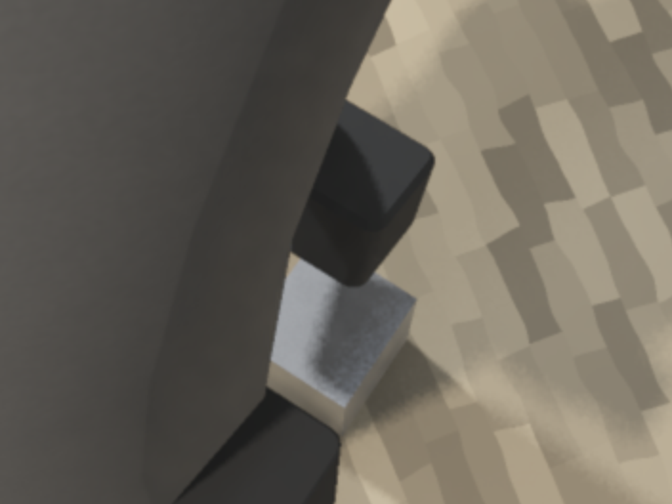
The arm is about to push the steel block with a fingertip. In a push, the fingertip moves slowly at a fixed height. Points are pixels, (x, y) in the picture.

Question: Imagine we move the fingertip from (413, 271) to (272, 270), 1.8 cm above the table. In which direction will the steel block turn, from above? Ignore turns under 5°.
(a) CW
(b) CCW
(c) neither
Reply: b
